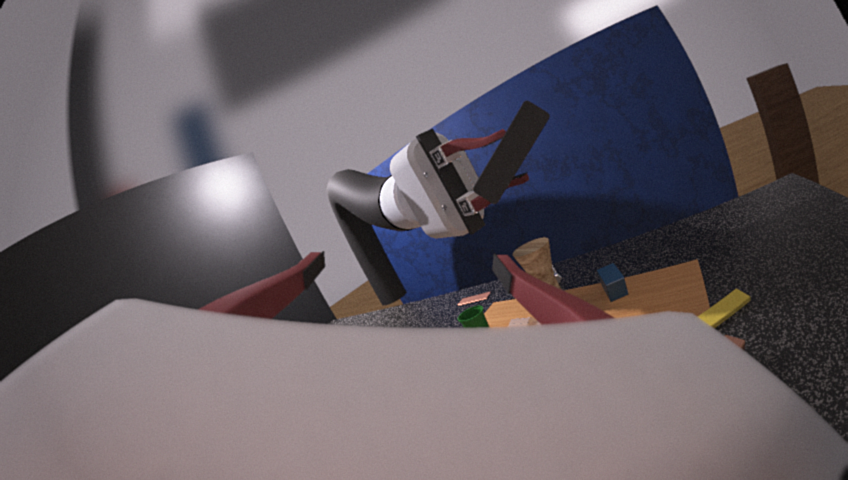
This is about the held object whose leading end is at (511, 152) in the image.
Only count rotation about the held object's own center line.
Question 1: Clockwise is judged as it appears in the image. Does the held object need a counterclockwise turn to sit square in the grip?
no

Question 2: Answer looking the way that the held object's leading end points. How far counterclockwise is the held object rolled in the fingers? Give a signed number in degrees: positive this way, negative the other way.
-32

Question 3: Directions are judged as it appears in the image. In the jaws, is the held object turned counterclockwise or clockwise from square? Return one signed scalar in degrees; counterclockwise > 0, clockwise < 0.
32
